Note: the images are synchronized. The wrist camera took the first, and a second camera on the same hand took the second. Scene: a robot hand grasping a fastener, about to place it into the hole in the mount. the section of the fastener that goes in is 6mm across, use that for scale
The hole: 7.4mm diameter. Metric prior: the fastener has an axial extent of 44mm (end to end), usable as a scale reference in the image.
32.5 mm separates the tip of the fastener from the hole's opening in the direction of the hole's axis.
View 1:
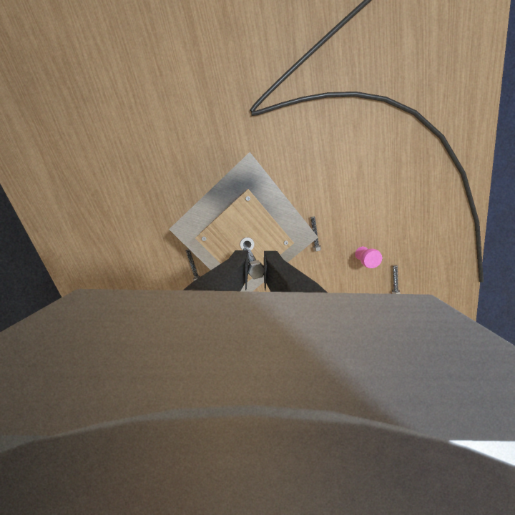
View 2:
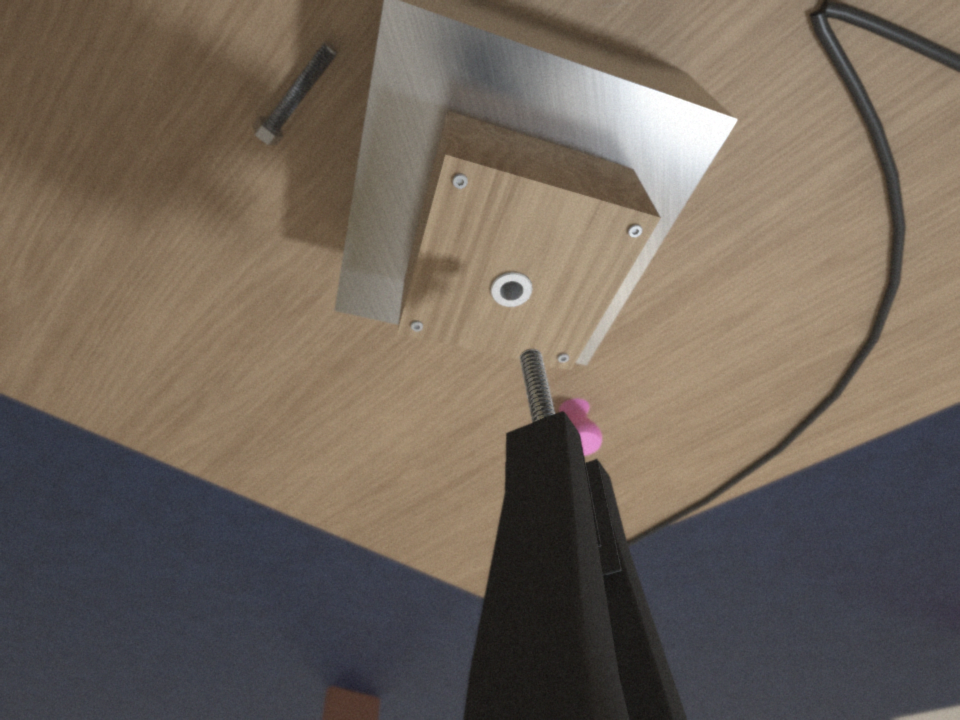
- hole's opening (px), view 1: [247, 244]
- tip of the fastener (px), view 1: [246, 250]
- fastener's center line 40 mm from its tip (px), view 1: [255, 269]
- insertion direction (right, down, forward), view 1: [-0.06, -0.30, 0.95]
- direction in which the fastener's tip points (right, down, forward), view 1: [-0.19, -0.30, 0.94]
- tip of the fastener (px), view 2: [530, 355]
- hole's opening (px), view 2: [511, 290]
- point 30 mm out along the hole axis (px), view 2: [519, 356]
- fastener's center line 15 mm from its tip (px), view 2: [540, 401]
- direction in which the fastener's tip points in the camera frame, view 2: [-0.10, -0.76, 0.65]
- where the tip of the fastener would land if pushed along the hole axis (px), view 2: [520, 283]
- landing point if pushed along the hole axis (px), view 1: [246, 240]
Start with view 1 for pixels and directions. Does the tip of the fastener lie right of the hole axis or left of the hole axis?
left
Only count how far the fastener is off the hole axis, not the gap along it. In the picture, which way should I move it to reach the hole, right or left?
right
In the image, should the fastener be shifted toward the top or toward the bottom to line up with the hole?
Toward the bottom
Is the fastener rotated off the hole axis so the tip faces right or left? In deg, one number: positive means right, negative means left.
-7.5
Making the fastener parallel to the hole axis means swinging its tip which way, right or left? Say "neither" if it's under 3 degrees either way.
right
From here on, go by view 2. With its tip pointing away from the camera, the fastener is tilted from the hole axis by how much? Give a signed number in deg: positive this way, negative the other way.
-6.9
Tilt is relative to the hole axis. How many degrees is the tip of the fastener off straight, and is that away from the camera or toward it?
6.9°, toward the camera
